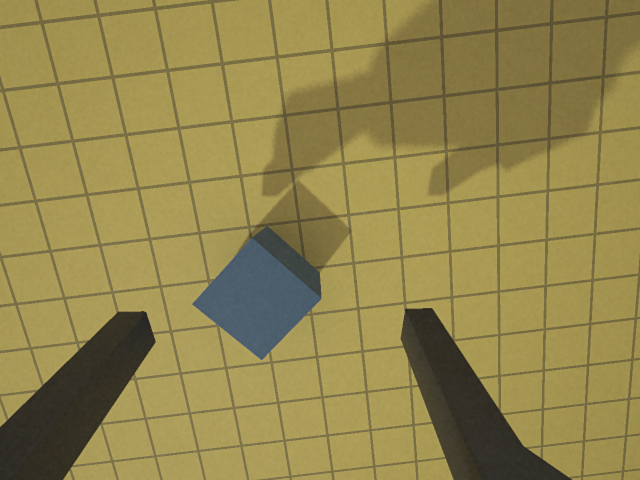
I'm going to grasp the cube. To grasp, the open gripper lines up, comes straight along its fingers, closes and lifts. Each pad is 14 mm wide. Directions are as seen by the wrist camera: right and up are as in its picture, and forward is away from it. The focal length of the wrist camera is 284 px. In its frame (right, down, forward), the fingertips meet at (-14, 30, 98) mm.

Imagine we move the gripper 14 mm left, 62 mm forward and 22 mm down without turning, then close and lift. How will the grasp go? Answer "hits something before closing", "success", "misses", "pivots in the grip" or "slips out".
slips out

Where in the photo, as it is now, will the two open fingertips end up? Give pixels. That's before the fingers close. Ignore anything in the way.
(192, 333) and (346, 331)

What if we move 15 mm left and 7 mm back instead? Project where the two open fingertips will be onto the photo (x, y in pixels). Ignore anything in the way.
(90, 334) and (363, 331)

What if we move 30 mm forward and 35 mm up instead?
(191, 228) and (383, 227)
